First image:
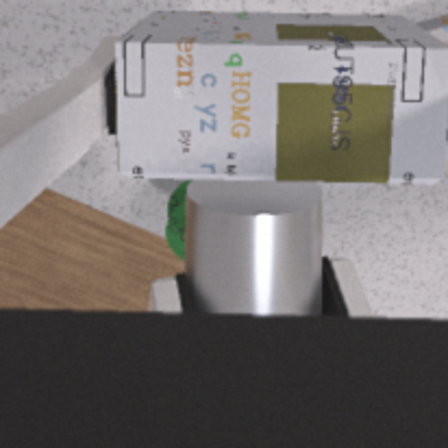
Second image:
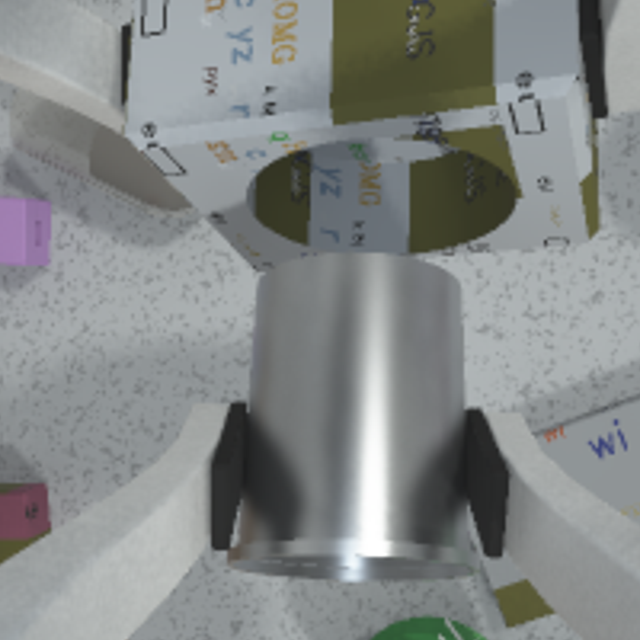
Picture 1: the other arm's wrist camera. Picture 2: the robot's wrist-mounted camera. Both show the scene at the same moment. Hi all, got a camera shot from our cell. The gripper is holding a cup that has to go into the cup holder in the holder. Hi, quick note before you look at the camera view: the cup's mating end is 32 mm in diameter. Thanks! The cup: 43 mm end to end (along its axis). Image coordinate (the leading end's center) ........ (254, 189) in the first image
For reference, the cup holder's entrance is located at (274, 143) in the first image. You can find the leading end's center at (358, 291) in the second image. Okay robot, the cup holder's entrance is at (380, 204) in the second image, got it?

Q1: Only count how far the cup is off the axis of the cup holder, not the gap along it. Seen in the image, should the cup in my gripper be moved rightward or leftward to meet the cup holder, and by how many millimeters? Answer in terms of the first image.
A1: Rightward, 4 mm
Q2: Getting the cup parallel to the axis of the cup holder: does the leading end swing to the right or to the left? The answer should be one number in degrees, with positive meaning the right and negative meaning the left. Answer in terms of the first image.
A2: 0.0
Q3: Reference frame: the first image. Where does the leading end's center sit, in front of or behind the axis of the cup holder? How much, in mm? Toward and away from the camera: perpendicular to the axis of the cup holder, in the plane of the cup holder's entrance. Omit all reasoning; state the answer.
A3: 4 mm behind
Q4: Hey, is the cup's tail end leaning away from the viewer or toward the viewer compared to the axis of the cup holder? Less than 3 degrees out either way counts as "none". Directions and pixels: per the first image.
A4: none
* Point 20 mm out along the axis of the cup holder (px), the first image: (272, 226)
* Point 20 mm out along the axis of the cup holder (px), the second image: (378, 327)
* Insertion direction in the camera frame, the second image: [0.03, -0.98, 0.21]
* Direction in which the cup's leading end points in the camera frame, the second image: [0.03, -0.98, 0.21]
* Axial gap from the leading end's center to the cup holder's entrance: 13 mm
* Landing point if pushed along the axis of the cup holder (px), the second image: (360, 216)
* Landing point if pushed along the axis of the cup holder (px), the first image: (255, 138)
